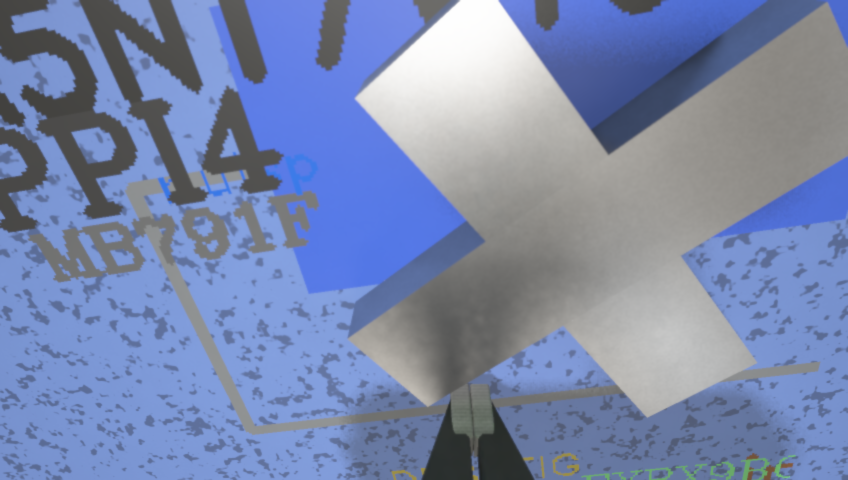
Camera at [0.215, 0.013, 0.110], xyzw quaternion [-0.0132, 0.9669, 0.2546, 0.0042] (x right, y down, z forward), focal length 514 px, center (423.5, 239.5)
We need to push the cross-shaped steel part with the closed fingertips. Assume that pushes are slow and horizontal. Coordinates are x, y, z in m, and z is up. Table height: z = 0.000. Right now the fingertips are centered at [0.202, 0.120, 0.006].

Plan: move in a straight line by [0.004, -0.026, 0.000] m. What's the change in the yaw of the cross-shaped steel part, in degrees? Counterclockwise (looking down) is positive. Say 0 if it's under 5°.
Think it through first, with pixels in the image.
The push goes from [469, 393] to [459, 317].
In the image, it goes mostly up.
The center of mass is at [575, 231].
The push's line passes left of the center of mass.
Pushing up, left of the center of mass, turns it clockwise.
Answer: -16
